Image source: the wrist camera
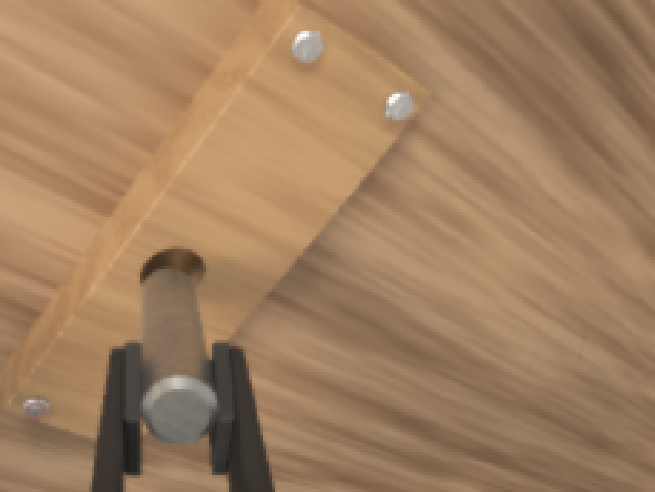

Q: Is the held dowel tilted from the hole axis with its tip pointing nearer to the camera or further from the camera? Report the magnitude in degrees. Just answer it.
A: further, 24°
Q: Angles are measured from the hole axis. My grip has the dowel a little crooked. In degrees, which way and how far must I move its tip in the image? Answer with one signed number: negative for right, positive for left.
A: 3°
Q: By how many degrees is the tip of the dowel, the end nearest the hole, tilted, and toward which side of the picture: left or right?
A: 3° to the right
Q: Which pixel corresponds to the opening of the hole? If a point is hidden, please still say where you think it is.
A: (172, 274)
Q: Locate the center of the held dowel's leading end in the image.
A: (168, 291)
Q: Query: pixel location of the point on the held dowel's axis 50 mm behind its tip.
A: (178, 402)
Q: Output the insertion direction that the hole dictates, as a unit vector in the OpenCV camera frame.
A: [-0.16, -0.56, 0.81]
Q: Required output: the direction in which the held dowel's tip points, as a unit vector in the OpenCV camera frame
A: [-0.01, -0.21, 0.98]
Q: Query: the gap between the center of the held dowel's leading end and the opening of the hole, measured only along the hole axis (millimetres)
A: 6 mm
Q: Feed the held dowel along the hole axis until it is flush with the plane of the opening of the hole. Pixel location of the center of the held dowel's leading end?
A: (162, 272)
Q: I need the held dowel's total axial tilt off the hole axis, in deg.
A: 24°
